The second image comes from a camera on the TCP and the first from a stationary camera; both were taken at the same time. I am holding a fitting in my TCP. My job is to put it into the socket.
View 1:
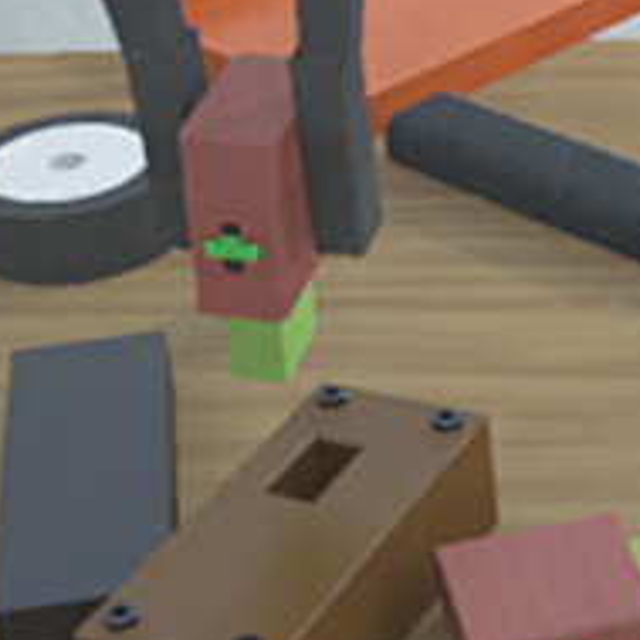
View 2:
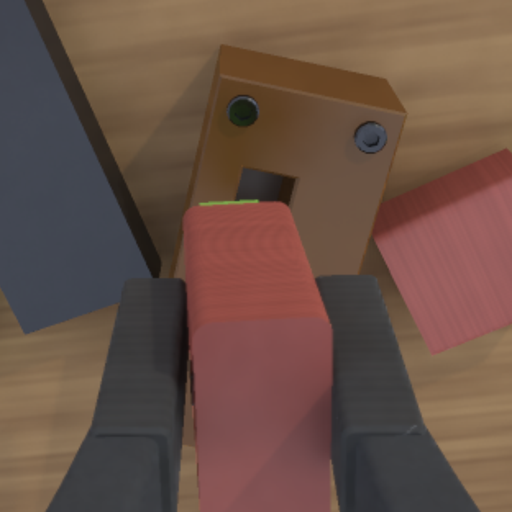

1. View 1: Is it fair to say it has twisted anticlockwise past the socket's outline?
Yes
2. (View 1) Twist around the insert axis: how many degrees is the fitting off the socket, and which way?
14°, counterclockwise
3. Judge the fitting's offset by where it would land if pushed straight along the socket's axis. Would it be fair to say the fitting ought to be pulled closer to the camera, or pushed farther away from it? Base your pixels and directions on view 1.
pulled
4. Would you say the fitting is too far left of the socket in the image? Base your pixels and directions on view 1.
Yes
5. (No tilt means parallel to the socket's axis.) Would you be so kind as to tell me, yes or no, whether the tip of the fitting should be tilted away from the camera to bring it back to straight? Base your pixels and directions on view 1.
No
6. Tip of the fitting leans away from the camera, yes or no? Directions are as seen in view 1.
Yes
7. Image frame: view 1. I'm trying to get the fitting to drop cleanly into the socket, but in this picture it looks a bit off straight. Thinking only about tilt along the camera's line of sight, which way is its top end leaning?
Toward the camera
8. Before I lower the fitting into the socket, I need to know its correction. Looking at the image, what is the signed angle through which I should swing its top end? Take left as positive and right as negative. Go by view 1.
4°
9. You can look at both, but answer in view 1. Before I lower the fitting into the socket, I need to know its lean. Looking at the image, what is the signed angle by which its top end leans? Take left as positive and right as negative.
-4°
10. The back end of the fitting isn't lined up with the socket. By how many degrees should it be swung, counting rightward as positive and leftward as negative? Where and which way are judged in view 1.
-4°
